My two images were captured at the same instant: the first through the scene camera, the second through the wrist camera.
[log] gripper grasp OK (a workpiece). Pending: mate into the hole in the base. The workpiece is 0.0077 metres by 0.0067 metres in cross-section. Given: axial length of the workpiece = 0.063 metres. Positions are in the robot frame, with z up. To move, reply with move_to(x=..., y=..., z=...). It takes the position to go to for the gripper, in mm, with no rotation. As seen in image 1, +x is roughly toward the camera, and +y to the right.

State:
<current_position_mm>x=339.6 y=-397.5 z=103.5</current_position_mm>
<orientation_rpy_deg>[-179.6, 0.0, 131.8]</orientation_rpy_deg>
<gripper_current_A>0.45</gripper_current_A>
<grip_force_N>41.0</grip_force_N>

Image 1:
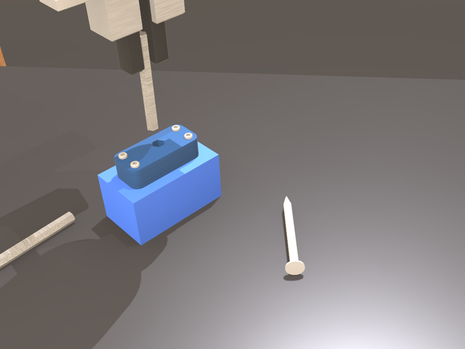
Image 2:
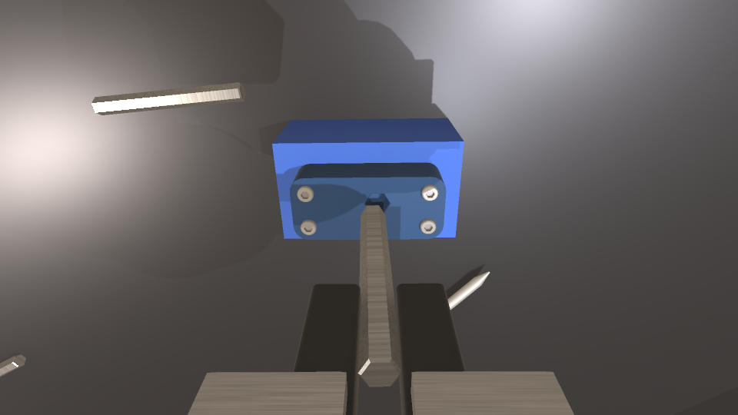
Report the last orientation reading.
[-179.6, 0.0, 131.8]

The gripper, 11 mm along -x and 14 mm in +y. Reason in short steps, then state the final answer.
Now at x=339.6 y=-397.5 z=103.5
Move by x=-11.0 y=14.0 z=0.0
x: 339.6 - 11.0 = 328.6
y: -397.5 + 14.0 = -383.5
z: 103.5 + 0.0 = 103.5
So: move_to(x=328.6, y=-383.5, z=103.5)
